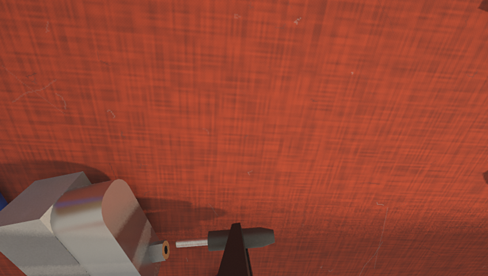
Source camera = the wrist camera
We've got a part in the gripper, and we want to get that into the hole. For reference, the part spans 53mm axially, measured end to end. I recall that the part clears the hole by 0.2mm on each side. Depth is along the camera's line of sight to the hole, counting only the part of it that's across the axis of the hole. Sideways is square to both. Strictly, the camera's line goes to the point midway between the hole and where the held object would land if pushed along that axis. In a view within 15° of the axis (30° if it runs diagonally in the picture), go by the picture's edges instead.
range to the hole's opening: 14.9 cm
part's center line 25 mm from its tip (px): (222, 240)
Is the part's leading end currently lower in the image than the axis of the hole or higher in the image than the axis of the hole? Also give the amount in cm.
0.2 cm higher
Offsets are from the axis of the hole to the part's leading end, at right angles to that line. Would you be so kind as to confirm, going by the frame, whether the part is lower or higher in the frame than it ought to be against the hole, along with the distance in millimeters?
Higher, 2 mm
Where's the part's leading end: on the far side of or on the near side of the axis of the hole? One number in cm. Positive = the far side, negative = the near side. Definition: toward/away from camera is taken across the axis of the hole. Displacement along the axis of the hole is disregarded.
-0.3
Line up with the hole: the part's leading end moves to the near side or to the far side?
far side
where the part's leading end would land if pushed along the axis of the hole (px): (163, 245)
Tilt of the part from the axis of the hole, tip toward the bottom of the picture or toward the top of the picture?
up
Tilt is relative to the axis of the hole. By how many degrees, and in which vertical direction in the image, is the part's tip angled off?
5.3° up
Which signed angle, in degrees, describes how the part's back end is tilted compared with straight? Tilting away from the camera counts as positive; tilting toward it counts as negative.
+4.3°
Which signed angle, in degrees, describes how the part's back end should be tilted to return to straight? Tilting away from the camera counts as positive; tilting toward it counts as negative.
-4.3°
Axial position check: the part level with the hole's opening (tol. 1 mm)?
no
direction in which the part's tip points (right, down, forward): [-1.00, 0.08, 0.01]
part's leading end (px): (176, 243)
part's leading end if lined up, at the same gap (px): (178, 247)
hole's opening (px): (165, 249)
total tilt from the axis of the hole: 6.8 degrees
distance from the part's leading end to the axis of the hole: 0.4 cm
